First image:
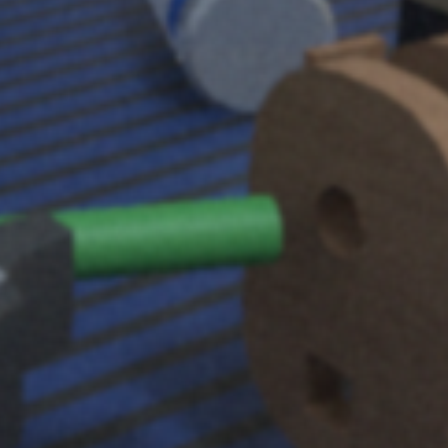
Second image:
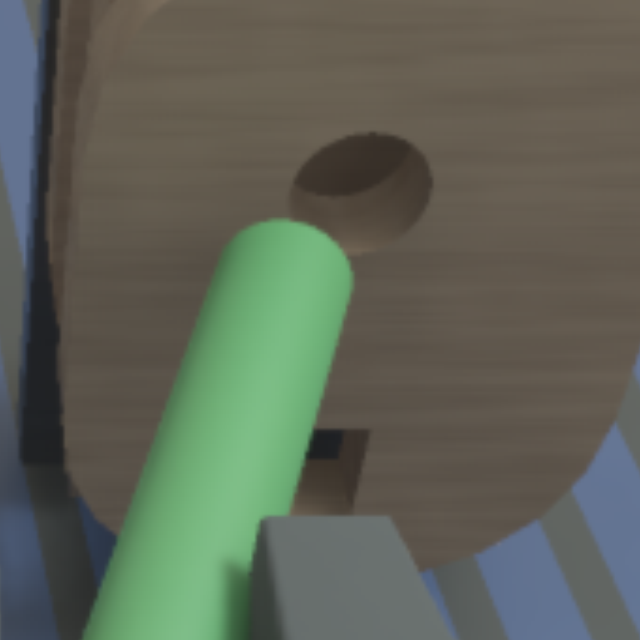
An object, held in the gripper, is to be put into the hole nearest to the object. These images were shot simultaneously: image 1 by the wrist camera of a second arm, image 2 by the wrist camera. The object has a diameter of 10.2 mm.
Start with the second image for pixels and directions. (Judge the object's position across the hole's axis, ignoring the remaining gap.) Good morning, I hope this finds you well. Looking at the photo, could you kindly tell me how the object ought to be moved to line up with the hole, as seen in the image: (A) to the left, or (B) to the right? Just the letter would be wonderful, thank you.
B
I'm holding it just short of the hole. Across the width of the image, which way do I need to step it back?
To the right.
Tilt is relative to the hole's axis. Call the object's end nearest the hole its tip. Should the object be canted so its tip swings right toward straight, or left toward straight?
Left
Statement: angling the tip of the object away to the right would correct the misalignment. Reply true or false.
false
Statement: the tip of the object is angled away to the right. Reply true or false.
true
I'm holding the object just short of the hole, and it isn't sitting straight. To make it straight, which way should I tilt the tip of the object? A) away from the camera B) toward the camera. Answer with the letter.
B
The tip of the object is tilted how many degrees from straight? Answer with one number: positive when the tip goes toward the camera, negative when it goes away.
-7°
